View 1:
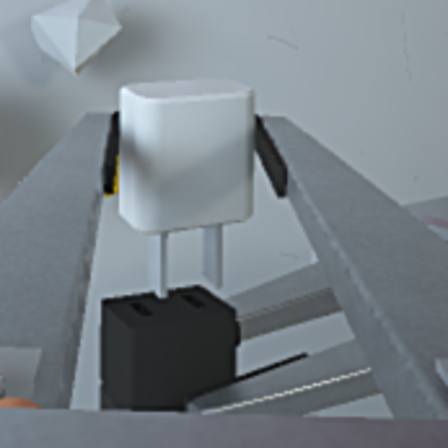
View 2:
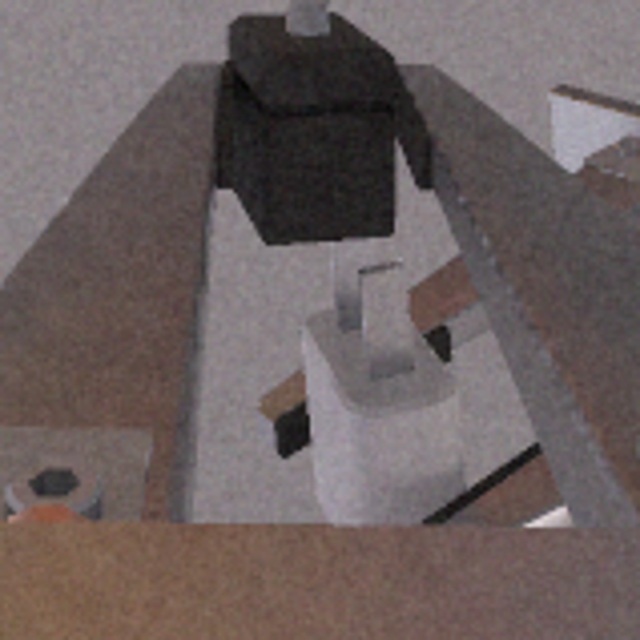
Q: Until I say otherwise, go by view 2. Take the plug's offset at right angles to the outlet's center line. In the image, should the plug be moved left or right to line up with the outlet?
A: Left
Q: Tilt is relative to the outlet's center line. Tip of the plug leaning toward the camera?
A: Yes
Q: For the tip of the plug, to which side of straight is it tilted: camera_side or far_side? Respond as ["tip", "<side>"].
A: ["tip", "camera_side"]
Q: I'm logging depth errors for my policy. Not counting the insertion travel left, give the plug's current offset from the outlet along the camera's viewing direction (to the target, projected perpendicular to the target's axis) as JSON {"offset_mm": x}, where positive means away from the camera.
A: {"offset_mm": 2.5}
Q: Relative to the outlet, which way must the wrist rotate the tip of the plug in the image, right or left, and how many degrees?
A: Right, 6 degrees
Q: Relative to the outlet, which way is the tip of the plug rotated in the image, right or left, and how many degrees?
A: Left, 6 degrees
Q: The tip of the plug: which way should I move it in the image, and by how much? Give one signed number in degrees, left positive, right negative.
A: -6°
